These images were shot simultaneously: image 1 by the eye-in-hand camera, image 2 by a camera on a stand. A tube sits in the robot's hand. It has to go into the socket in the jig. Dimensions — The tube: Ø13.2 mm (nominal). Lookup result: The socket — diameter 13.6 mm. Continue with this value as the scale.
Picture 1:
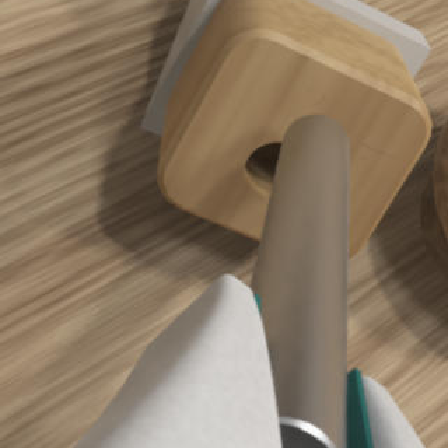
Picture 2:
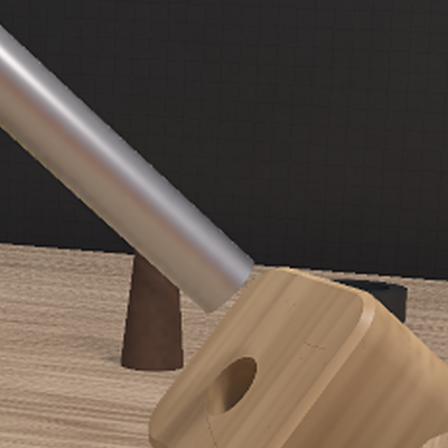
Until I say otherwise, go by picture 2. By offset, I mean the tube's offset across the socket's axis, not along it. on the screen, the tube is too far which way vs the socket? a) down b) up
b

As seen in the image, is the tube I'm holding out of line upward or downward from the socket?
upward

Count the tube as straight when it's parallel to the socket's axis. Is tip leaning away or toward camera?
toward

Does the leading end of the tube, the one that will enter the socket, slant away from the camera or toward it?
toward

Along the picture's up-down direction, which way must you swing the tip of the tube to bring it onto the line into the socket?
Upward

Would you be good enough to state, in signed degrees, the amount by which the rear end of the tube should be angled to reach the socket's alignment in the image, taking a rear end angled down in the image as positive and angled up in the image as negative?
+2°

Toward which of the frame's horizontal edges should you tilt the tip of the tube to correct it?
Toward the top edge
